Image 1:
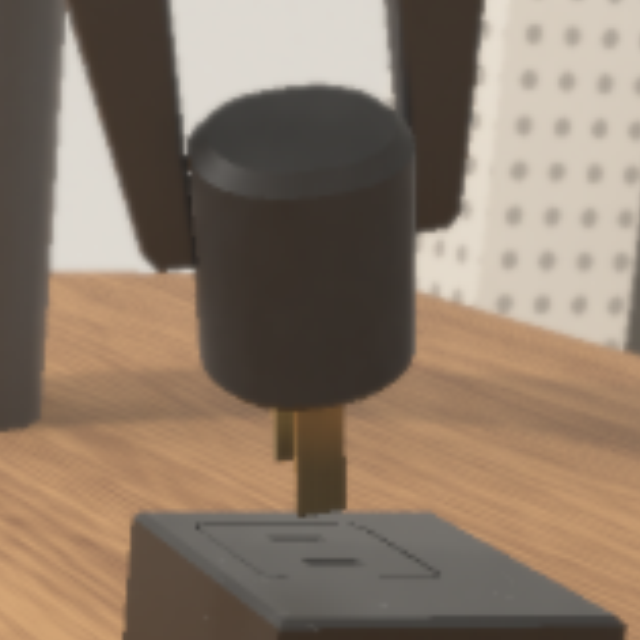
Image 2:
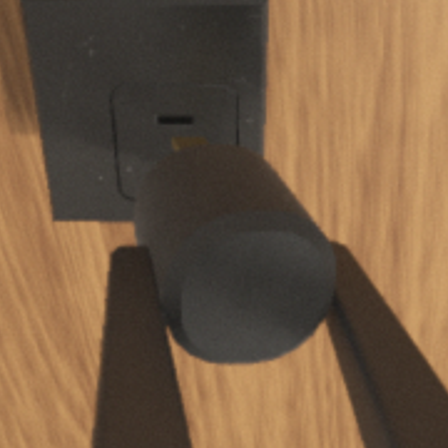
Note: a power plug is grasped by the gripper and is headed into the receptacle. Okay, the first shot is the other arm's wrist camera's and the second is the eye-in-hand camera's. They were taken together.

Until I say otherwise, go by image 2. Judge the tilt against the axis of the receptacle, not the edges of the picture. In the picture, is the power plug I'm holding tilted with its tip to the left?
Yes
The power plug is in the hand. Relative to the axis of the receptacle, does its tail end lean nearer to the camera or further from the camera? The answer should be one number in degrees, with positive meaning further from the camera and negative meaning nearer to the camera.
-21.6
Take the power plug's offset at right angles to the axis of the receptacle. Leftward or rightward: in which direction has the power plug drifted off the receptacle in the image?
Rightward
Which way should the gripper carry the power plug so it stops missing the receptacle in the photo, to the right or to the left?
It should carry it to the left.
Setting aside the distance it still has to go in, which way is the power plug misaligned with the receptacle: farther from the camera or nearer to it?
Nearer
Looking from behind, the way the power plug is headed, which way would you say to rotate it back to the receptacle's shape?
Counterclockwise.
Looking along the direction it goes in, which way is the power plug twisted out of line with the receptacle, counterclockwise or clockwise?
It's twisted 6.9° clockwise out of line.
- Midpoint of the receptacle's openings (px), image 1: [314, 549]
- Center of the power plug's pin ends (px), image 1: [309, 484]
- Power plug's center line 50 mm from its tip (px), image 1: [300, 142]
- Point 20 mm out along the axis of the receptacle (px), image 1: [328, 400]
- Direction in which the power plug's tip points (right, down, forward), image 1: [0.08, 0.80, 0.60]
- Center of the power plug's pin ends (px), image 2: [184, 170]
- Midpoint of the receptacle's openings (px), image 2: [175, 145]
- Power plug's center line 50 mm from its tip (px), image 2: [251, 291]
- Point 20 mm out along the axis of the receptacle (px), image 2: [170, 216]
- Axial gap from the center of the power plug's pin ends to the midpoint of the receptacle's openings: 9.1 mm
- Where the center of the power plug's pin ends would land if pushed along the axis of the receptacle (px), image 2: [186, 140]
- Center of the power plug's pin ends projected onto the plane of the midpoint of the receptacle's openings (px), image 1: [303, 552]
